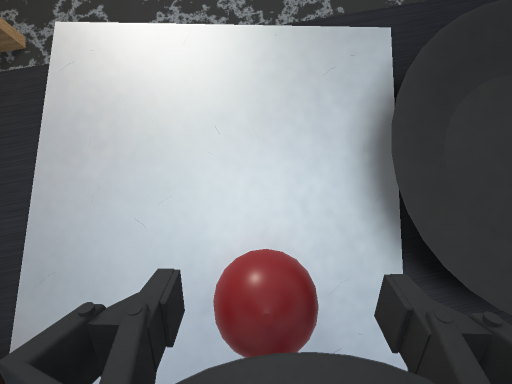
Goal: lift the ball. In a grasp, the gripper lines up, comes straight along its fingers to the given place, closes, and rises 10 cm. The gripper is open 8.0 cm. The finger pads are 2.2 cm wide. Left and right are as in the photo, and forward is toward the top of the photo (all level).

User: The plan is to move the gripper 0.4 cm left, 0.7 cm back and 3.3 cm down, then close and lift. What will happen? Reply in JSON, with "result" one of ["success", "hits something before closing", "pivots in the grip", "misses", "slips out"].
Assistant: {"result": "slips out"}

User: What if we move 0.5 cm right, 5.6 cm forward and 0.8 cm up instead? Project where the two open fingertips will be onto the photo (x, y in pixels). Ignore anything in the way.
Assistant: (195, 152) and (390, 156)

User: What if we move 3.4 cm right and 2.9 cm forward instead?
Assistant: (264, 220) and (453, 224)

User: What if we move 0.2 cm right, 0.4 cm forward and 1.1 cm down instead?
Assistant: (195, 276) and (372, 280)

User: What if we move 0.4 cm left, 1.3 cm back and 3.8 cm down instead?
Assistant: (195, 299) and (341, 302)

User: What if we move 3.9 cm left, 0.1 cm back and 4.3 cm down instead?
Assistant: (135, 273) and (274, 277)

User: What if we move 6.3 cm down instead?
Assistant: (210, 267) and (333, 270)
